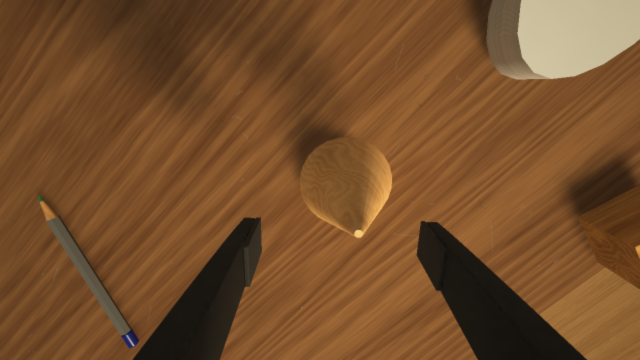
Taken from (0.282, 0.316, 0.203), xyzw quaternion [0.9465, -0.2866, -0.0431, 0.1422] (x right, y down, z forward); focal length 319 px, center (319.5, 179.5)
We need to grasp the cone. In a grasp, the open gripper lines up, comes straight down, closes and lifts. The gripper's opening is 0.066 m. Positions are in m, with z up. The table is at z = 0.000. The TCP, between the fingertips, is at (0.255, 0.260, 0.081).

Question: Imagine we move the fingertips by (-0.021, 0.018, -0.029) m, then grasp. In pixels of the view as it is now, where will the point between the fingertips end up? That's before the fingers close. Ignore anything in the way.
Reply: (282, 204)

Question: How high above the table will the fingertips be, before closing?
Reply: 0.053 m

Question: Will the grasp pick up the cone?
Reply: No.

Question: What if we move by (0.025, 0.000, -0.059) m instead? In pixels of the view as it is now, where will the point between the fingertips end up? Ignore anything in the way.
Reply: (370, 168)

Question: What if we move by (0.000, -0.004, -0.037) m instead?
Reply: (340, 210)
